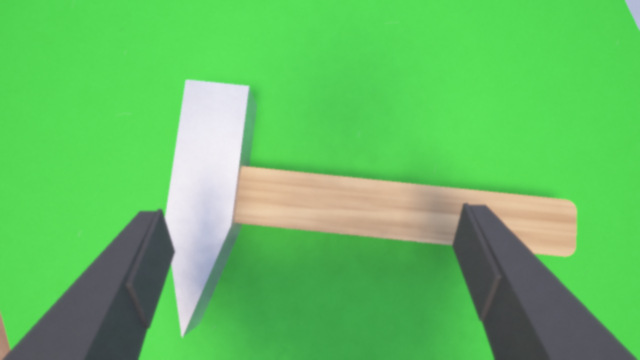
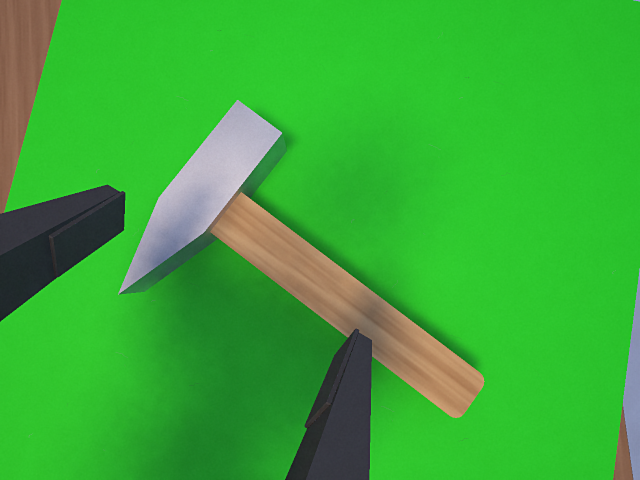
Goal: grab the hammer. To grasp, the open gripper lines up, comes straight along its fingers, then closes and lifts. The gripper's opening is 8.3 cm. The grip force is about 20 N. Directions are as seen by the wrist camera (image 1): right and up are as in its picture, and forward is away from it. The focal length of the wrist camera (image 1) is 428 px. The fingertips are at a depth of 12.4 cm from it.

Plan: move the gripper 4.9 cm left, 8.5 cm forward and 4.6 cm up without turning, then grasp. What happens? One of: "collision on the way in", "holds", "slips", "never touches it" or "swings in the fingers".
holds

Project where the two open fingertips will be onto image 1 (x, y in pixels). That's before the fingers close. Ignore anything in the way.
(130, 115) and (300, 113)

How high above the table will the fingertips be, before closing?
1.8 cm

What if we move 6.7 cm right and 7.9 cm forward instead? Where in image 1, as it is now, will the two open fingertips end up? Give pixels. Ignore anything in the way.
(369, 210) and (543, 207)

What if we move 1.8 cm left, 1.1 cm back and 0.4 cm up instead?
(87, 220) and (404, 214)

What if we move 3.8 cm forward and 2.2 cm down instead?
(204, 277) and (425, 273)

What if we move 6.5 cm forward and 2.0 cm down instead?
(221, 258) and (409, 254)
